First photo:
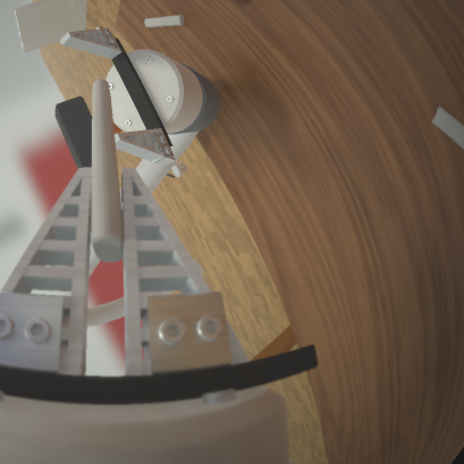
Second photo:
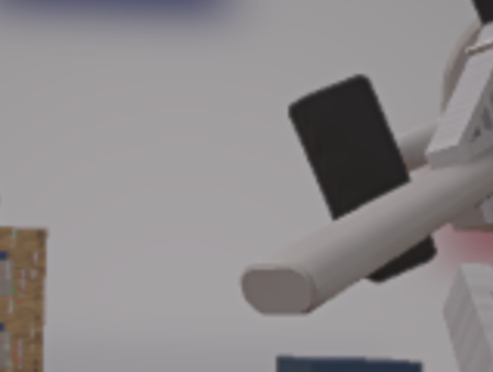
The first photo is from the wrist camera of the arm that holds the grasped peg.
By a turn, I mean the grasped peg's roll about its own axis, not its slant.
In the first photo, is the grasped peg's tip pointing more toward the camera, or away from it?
away
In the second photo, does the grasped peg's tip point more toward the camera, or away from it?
toward
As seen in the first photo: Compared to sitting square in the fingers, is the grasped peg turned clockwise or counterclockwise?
counterclockwise
